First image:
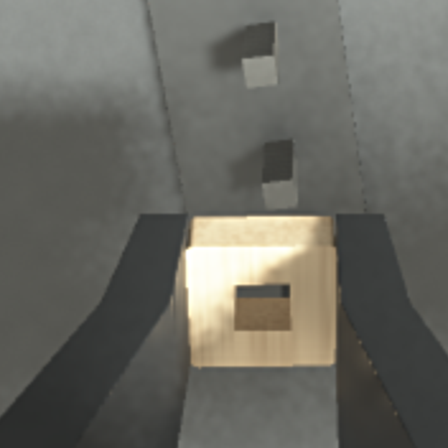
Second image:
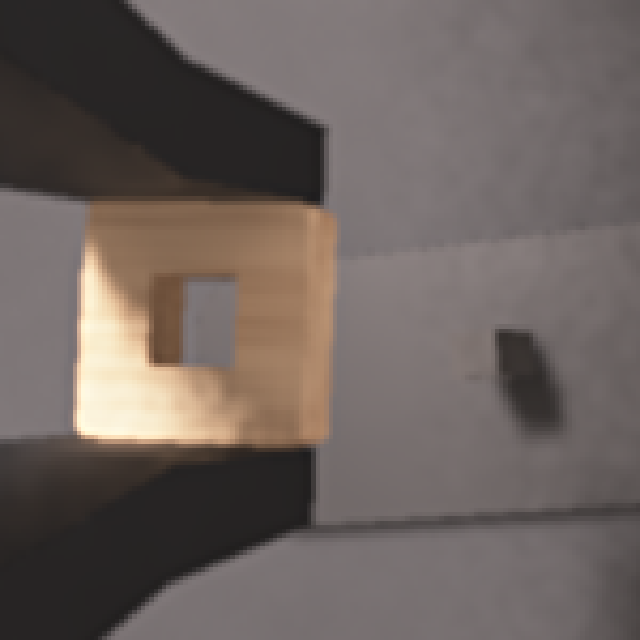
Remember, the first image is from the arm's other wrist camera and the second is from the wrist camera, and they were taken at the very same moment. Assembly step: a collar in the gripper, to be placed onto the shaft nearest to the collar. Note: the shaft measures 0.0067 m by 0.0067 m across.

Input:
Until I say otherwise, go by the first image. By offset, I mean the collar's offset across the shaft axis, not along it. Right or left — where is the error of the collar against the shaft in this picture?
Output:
Right

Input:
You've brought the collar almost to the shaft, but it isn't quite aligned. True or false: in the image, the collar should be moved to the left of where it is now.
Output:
True

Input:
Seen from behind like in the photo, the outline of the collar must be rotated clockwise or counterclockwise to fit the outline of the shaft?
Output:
counterclockwise
